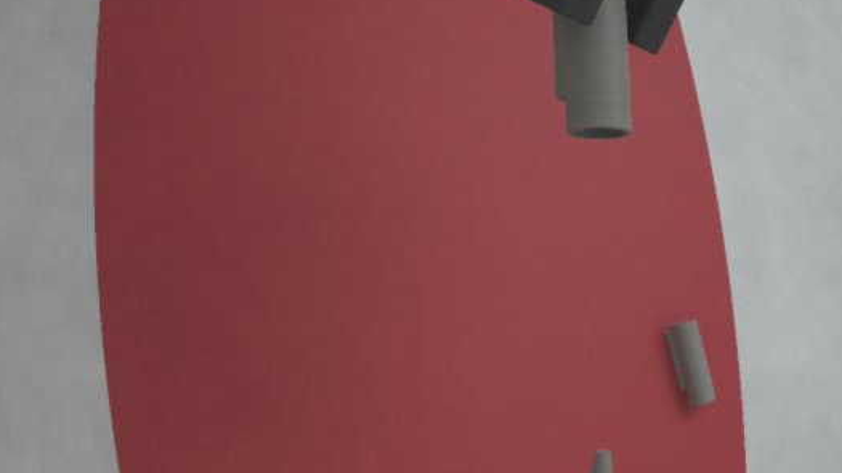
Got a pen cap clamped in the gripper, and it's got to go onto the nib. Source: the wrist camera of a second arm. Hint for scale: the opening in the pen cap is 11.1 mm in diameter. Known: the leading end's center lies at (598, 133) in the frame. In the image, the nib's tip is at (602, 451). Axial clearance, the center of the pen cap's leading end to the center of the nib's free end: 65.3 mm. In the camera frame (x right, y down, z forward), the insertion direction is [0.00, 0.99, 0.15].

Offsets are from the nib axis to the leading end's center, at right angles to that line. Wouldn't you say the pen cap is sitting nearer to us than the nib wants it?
No

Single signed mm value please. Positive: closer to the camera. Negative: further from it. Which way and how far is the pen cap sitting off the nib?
-6

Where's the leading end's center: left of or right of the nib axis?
Left

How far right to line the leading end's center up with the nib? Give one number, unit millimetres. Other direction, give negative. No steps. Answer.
2

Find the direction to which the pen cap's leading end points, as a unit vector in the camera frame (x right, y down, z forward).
[0.00, 0.99, 0.15]

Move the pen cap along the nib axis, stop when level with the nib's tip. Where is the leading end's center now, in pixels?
(593, 443)
